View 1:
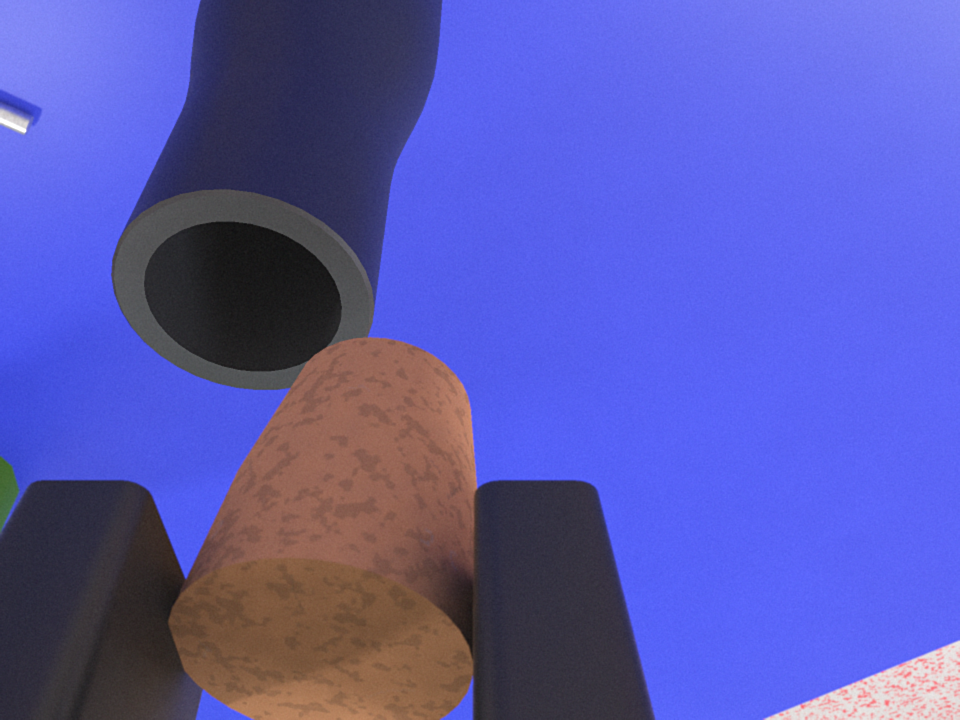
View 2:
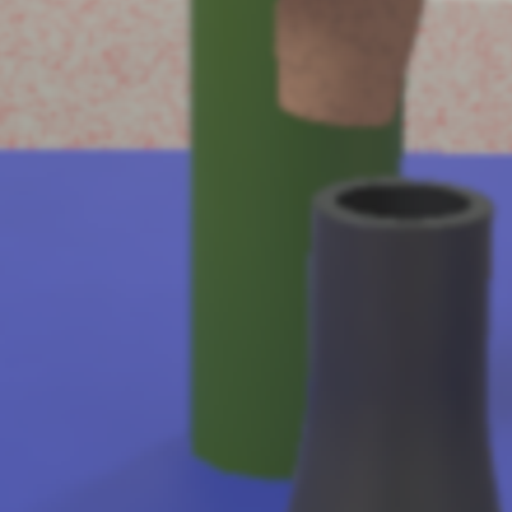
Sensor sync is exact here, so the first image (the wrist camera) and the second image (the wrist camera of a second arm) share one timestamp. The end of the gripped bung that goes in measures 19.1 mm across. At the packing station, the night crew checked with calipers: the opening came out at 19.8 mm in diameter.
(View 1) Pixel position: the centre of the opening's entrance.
(244,302)

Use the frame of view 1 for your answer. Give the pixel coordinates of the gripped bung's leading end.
(382,408)

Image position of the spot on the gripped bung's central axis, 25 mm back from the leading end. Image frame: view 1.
(321,655)

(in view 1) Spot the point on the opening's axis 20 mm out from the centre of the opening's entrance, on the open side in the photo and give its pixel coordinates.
(200,451)

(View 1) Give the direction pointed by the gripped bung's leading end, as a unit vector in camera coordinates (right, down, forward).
[0.08, -0.62, 0.78]

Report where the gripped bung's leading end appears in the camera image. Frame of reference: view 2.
(335,109)

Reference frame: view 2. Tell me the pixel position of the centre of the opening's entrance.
(403,200)

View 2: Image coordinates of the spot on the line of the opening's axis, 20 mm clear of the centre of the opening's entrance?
(407,64)

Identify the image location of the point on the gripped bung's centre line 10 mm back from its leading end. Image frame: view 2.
(346,38)

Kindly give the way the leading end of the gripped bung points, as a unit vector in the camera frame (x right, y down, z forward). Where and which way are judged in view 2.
[-0.17, 0.95, 0.28]

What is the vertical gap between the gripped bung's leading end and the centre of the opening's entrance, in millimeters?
16.1 mm

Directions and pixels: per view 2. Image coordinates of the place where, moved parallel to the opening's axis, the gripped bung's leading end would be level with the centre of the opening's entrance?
(333,222)

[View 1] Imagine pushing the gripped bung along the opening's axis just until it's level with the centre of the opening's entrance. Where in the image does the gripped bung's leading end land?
(395,292)

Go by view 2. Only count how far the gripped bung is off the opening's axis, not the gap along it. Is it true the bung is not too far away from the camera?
Yes

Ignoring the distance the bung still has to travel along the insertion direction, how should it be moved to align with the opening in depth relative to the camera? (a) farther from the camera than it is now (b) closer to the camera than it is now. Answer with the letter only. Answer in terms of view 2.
a
